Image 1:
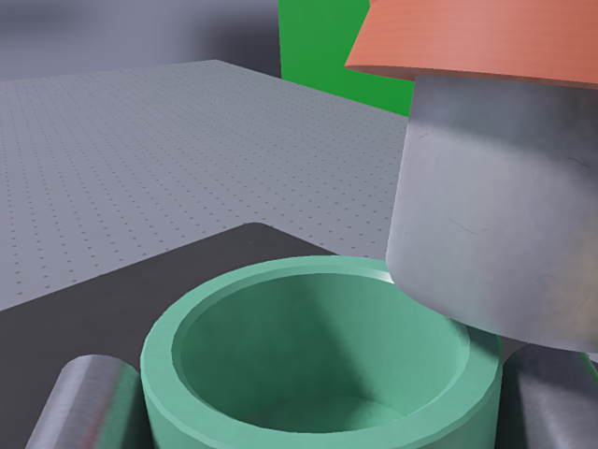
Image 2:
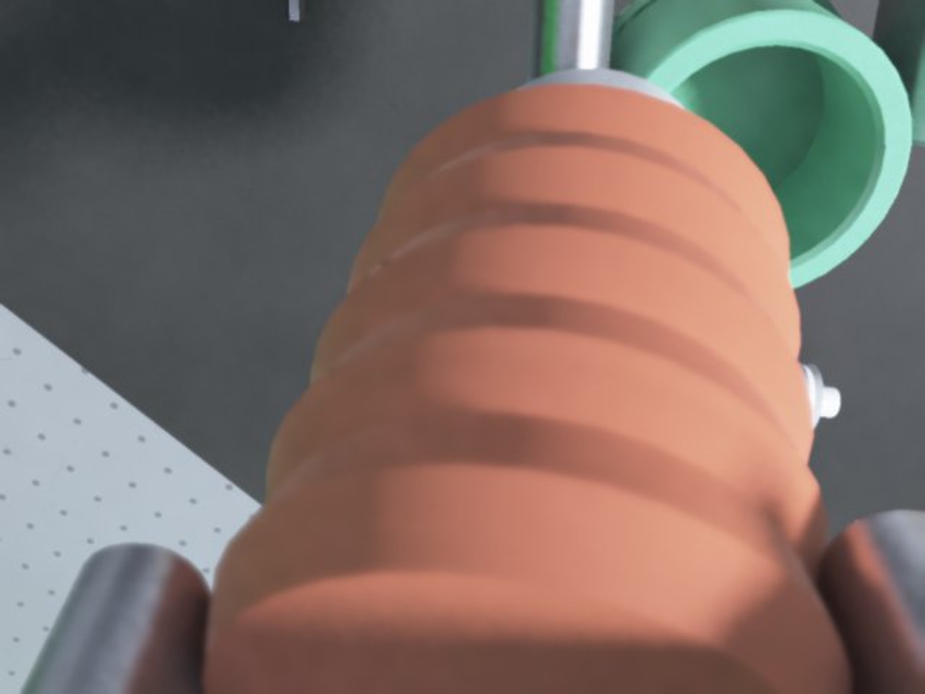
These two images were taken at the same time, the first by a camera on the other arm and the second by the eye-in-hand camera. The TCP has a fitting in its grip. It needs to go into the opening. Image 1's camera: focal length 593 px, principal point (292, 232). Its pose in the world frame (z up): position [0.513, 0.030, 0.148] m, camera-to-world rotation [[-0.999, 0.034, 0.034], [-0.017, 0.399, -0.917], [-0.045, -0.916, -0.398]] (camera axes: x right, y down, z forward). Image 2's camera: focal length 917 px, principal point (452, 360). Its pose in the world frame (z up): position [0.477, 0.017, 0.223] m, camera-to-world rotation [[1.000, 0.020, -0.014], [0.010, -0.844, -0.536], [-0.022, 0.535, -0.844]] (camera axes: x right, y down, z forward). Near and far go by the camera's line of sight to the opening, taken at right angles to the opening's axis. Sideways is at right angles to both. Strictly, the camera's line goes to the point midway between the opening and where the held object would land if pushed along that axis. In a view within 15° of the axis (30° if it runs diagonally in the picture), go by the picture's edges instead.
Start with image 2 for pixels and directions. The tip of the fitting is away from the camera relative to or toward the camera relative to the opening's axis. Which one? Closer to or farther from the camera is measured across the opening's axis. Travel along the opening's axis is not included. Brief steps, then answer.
Image 2: tip at (588, 176), opening at (755, 169)
Image 1: tip at (521, 295), opening at (318, 330)
Let g be the gap along the axis, d the offset away from image 2's camera, and s the offset to the right in image 2
s ≈ -17.9 mm
In image 2 it looks -11.2 mm out along the axis: 0.45 g + 0.88 d + 0.15 s = -11.2
In image 1 it looks 2.9 mm out along the axis: 0.84 g + 0.46 d - 0.29 s = 2.9
Solving: g = 3.6 mm, d = -11.5 mm
Answer: Toward
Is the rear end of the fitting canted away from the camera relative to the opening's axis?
Yes
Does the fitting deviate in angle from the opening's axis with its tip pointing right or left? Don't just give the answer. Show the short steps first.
Tip at (588, 176)
50 mm back along its center line: (541, 489)
If it were straight, that would be at (661, 417)
The difference has a component of 146.0 px left
At about 12.45 px/mm, that's 146.0 / 12.45 = 11.7 mm
Its rear end leans asin(11.7 / 50) = 14° that way, so its tip points right
Answer: Right
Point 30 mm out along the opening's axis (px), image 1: (306, 38)
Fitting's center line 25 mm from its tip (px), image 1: (578, 45)
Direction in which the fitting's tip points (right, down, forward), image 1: [-0.12, 0.96, 0.24]
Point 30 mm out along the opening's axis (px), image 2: (837, 279)
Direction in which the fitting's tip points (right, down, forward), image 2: [0.19, -0.66, 0.73]
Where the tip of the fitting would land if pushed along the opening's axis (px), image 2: (585, 166)
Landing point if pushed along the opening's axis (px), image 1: (518, 323)
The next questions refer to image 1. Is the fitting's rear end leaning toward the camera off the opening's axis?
No
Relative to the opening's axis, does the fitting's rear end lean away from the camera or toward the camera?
Away
